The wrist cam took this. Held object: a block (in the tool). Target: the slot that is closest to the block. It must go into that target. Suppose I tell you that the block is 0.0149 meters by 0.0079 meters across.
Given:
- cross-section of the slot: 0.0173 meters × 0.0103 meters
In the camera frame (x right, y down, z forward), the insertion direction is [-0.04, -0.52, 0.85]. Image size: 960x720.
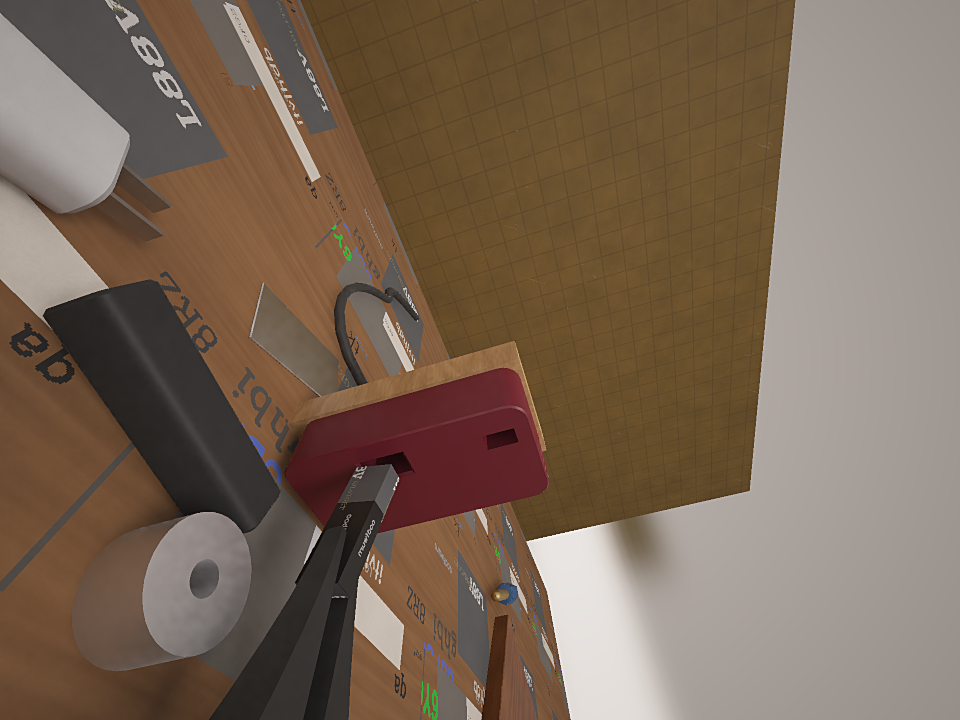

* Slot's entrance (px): [385, 469]
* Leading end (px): [378, 472]
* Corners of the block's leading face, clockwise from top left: [356, 467], [391, 463], [399, 478], [365, 481]
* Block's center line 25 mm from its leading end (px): [350, 532]
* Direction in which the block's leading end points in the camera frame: [0.16, -0.55, 0.82]
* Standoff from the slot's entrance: 3 mm
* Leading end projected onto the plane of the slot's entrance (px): [379, 467]
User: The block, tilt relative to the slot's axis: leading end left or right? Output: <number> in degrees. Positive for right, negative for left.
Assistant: 11
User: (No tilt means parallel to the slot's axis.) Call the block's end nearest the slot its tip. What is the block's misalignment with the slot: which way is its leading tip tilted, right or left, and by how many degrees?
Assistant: Right, 11 degrees
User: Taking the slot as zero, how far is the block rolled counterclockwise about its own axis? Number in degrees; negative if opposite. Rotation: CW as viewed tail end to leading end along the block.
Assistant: 0
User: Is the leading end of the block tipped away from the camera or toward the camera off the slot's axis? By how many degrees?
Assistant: Toward, 5 degrees
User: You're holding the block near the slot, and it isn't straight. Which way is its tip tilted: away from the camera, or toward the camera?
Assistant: toward
